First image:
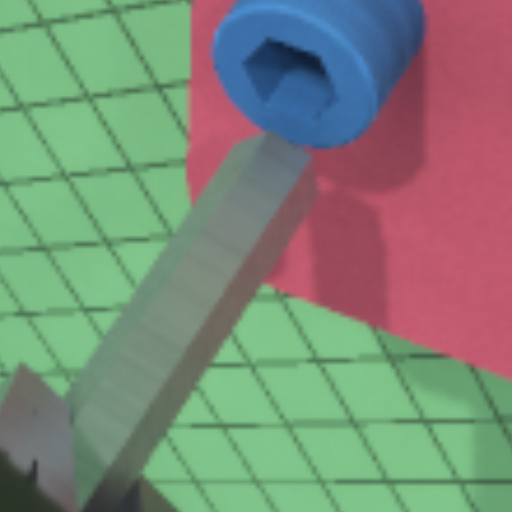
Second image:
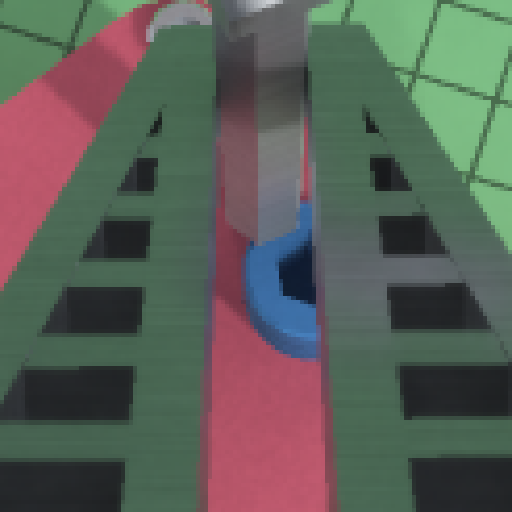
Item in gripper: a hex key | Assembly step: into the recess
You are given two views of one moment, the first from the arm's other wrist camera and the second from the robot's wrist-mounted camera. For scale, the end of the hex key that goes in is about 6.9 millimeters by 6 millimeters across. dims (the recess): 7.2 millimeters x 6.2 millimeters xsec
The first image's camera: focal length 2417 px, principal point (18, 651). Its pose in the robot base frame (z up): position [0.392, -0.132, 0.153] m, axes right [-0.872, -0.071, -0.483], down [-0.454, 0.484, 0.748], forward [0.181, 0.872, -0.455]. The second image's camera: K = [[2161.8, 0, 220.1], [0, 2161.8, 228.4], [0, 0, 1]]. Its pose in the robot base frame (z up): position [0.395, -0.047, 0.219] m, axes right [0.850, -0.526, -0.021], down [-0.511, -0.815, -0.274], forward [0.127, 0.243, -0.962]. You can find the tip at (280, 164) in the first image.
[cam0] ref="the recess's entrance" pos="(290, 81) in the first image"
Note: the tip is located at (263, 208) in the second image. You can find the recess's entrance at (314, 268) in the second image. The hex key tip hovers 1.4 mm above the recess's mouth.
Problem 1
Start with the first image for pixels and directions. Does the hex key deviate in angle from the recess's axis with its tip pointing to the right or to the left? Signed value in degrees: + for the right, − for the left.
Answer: 0
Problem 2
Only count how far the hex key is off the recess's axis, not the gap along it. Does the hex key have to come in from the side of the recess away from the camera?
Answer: Yes
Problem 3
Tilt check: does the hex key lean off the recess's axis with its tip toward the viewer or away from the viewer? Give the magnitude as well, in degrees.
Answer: 0 deg
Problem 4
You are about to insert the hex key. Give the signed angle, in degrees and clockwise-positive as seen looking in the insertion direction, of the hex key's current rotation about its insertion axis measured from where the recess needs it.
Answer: +16°
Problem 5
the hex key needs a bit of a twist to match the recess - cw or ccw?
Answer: ccw
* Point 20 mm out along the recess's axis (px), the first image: (155, 282)
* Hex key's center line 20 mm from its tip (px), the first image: (148, 364)
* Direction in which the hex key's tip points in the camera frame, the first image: [0.48, -0.75, 0.45]
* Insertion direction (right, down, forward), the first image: [0.48, -0.75, 0.45]
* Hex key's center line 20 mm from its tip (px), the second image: (263, 134)
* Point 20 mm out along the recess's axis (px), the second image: (320, 200)
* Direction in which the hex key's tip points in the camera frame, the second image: [0.02, 0.27, 0.96]
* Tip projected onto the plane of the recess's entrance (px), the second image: (263, 212)
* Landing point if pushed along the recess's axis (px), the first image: (289, 151)
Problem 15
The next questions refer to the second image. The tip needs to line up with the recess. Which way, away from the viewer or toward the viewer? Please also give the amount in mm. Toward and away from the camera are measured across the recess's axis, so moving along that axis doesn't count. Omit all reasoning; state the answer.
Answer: 5 mm toward
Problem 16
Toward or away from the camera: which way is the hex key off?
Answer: Away from the camera
